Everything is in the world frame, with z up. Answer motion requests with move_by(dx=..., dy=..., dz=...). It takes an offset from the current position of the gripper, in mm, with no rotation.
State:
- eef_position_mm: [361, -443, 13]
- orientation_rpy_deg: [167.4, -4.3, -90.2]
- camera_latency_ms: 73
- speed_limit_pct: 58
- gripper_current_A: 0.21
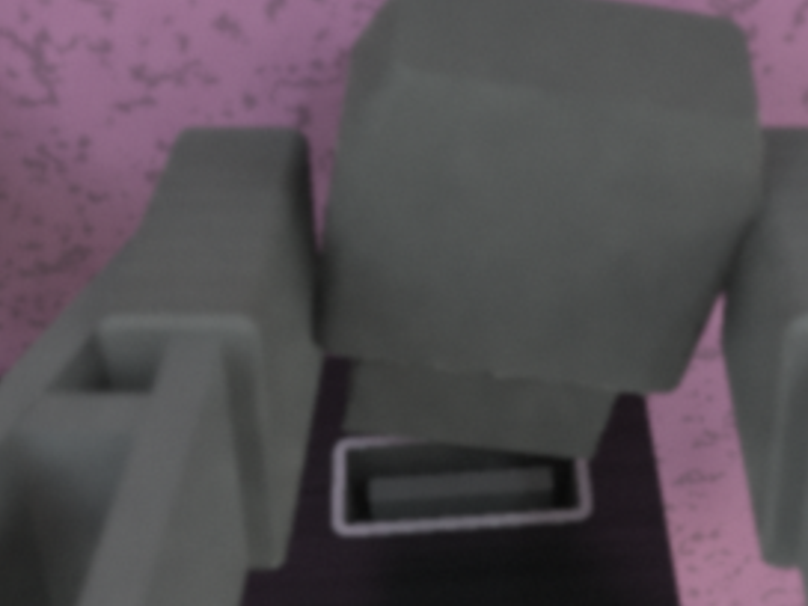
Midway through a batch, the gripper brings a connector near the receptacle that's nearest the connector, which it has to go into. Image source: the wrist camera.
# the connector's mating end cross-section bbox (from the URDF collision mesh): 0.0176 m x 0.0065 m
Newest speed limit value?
58%
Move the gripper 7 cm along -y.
move_by(dx=0, dy=-70, dz=0)
